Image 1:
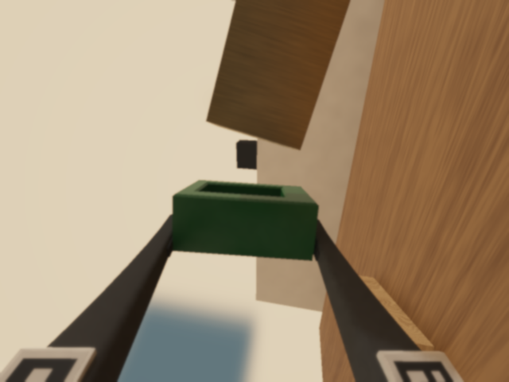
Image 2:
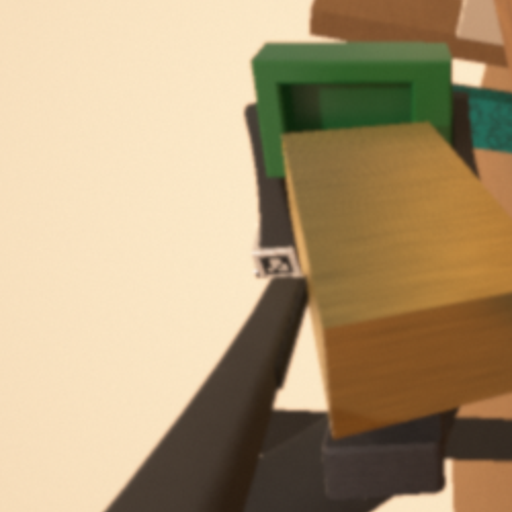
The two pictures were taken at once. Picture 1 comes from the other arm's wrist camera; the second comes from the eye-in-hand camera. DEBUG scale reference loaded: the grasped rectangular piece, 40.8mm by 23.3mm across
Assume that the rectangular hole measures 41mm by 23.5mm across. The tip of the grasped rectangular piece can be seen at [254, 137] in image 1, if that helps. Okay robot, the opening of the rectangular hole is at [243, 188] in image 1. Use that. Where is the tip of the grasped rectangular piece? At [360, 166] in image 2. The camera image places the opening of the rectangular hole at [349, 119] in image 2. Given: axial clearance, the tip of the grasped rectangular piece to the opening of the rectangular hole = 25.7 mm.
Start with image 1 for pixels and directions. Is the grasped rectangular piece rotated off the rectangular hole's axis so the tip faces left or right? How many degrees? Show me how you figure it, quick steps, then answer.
Tip at [254, 137]
50 mm back along its center line: [288, 20]
If it were straight, that would be at [261, 15]
The difference has a component of 26.9 px right
At about 2.37 px/mm, that's 26.9 / 2.37 = 11.4 mm
Its rear end leans asin(11.4 / 50) = 13° that way, so its tip points left
Answer: 13° left
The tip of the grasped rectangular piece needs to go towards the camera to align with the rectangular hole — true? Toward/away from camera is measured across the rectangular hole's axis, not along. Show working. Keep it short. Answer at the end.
Image 1: tip at [254, 137], rectangular hole at [243, 188]
Image 2: tip at [360, 166], rectangular hole at [349, 119]
Let g be the gap along the axis, d the offset away from image 1's camera, and s the offset to the right in image 1
s ≈ 4.0 mm
In image 1 it looks 24.2 mm out along the axis: 0.98 g + 0.2 d = 24.2
In image 2 it looks 12.4 mm out along the axis: 0.35 g - 0.9 d - 0.26 s = 12.4
Solving: g = 25.7 mm, d = -4.9 mm
Answer: no
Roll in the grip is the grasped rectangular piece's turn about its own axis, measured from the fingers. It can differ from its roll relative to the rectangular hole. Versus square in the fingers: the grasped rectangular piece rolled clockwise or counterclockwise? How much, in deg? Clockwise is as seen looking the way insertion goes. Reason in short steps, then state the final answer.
Across its tip, its midline runs from [212, 124] to [296, 149]
Square in the fingers, that would run from [212, 124] to [296, 149]
So it's rolled about 0°
Answer: 0°
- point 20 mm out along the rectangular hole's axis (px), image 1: [245, 148]
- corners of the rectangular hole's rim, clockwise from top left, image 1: [196, 190], [208, 182], [281, 187], [286, 196]
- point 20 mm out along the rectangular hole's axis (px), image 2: [345, 143]
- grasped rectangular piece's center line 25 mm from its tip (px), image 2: [378, 205]
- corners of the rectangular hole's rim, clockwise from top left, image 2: [279, 84], [412, 84], [413, 152], [288, 154]
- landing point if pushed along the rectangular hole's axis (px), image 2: [363, 133]
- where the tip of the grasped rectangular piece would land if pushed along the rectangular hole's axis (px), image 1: [251, 191]
